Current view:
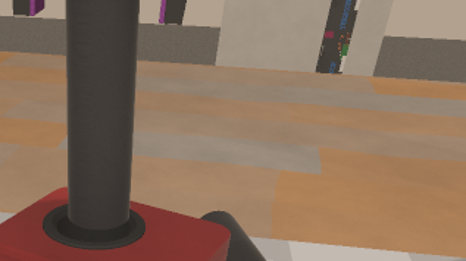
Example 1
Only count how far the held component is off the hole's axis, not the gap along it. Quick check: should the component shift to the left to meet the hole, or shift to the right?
It should shift to the left.
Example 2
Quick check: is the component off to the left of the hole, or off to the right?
It's off to the right.
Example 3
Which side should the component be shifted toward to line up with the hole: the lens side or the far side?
the lens side
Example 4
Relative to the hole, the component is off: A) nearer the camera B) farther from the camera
B
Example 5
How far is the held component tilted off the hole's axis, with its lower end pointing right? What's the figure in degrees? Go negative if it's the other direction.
+2
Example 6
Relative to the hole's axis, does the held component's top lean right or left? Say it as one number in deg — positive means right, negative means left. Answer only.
-2
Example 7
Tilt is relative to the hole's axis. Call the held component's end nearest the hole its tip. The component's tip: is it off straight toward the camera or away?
Away, by 2°.
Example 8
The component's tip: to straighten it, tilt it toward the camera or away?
Toward, by 2°.
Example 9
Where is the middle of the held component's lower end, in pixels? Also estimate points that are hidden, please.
(98, 215)
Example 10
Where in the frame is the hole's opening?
(93, 222)
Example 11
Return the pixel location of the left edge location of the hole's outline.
(56, 220)
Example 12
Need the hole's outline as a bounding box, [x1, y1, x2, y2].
[56, 206, 131, 239]
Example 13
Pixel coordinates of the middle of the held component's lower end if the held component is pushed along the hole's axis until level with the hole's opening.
(98, 217)
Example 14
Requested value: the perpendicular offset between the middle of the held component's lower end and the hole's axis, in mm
4.4
